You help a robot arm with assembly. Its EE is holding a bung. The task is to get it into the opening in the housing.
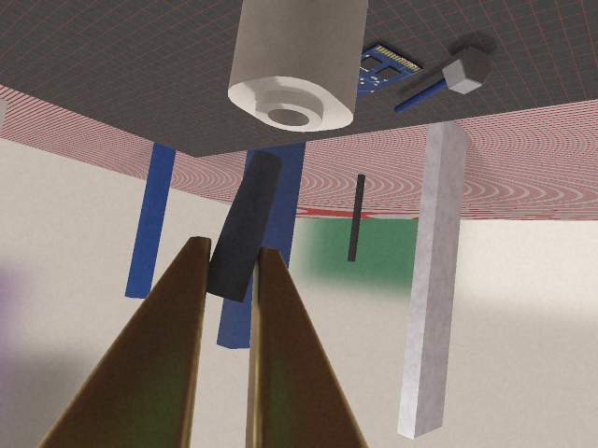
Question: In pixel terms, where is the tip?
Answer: [268, 157]
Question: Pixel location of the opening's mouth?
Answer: [288, 118]
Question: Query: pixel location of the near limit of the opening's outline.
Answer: [290, 109]
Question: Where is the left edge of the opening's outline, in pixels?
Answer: [267, 114]
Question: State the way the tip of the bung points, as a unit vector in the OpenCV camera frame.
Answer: [0.30, -0.94, 0.17]
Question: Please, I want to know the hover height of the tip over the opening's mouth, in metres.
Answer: 0.011 m
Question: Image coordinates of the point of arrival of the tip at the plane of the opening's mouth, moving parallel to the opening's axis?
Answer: [274, 120]
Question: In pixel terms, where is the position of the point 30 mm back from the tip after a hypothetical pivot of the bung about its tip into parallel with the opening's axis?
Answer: [252, 264]
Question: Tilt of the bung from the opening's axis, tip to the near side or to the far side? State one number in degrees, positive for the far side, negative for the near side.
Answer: 1
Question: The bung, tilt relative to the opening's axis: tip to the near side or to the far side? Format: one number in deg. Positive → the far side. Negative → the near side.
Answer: 1
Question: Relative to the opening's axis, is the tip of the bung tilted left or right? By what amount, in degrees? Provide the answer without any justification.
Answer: right, 10°
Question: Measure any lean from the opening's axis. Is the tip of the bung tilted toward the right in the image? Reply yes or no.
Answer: yes
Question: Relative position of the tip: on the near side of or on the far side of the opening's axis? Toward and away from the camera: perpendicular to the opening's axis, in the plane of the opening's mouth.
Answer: far side
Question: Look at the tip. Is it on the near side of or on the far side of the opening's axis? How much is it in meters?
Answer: far side, 0.003 m
